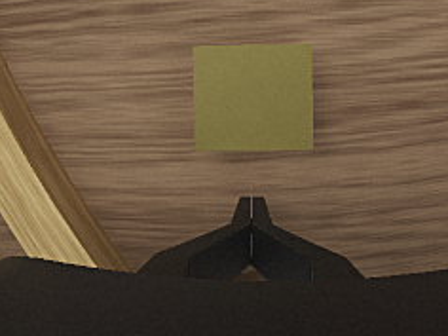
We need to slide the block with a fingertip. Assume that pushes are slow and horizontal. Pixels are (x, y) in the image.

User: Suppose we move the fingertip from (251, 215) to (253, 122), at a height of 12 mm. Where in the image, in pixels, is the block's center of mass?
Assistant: (253, 95)

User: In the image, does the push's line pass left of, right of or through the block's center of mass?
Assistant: Through it

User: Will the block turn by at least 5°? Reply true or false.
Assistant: false
